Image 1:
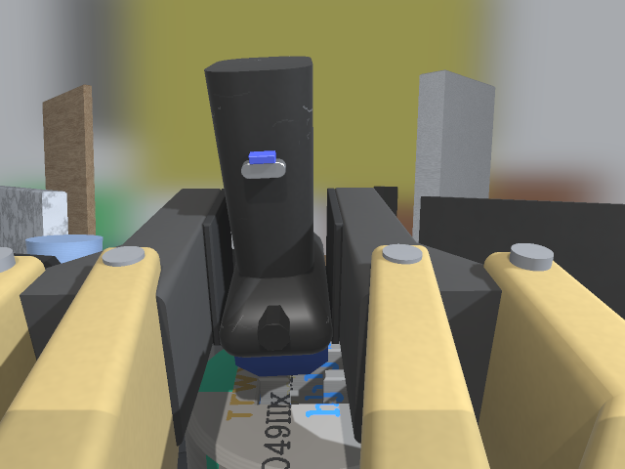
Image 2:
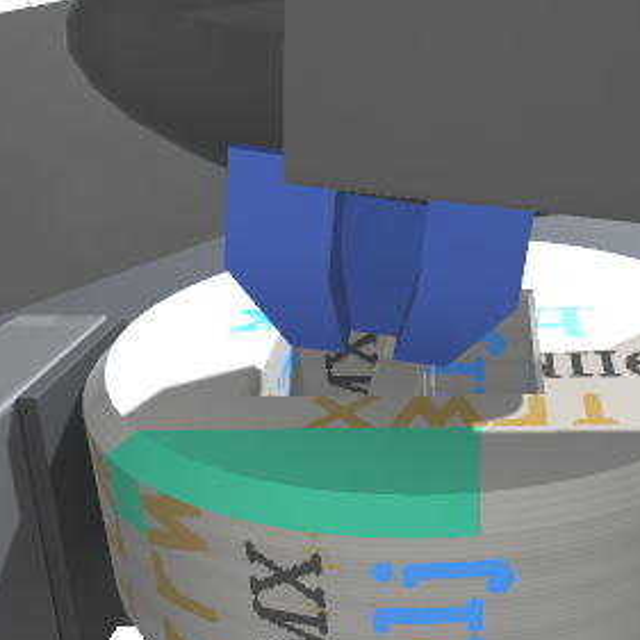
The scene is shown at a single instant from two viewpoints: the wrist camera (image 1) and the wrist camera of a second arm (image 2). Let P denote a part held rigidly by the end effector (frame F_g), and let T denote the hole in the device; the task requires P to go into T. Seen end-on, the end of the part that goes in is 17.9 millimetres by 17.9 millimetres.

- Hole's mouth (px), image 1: (306, 373)
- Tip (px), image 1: (285, 358)
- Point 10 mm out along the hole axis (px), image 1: (306, 331)
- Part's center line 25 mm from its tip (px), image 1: (276, 256)
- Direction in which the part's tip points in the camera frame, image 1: [0.04, 0.90, 0.43]
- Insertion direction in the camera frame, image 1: [0.00, 0.96, 0.28]
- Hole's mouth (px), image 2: (403, 336)
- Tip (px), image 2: (376, 324)
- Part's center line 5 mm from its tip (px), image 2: (383, 258)
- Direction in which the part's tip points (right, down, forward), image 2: [-0.16, 0.87, 0.47]
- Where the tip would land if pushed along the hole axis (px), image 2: (378, 361)
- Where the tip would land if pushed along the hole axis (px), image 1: (285, 370)

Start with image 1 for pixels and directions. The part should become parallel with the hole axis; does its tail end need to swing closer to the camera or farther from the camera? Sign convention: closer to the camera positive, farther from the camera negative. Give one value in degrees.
-9

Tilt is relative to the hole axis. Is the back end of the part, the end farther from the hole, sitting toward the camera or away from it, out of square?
Toward the camera

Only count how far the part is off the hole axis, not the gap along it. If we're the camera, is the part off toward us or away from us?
away from us

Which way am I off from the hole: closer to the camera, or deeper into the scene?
Deeper into the scene.

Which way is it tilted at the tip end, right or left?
right

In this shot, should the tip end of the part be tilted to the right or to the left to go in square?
It should be tilted to the left.

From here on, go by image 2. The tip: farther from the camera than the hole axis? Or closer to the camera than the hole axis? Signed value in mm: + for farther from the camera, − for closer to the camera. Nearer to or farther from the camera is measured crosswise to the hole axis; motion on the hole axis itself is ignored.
-4.4

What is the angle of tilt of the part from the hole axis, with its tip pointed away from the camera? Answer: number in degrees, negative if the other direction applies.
+4

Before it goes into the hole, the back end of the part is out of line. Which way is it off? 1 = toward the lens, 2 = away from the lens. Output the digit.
1

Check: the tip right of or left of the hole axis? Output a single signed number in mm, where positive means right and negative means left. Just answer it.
-1.9

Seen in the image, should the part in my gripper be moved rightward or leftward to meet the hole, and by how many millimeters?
Rightward, 1.9 mm
